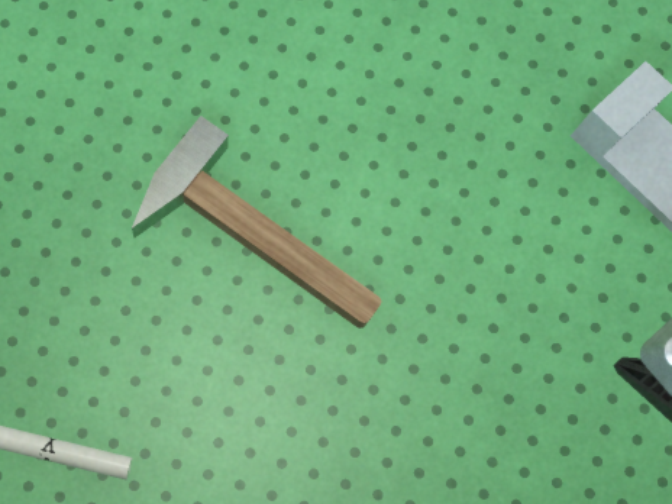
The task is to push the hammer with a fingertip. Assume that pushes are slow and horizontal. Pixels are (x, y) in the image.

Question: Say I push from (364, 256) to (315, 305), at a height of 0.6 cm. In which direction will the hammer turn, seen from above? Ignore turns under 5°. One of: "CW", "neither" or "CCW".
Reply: CW
